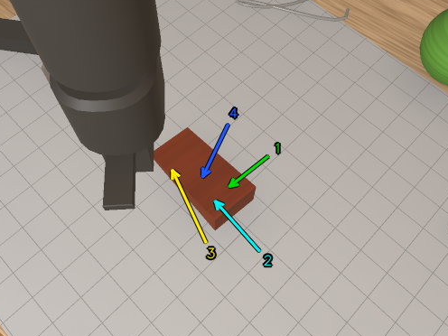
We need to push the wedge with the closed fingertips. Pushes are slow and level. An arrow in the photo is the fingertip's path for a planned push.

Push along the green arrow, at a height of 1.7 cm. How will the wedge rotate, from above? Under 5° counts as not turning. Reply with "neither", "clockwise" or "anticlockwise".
clockwise
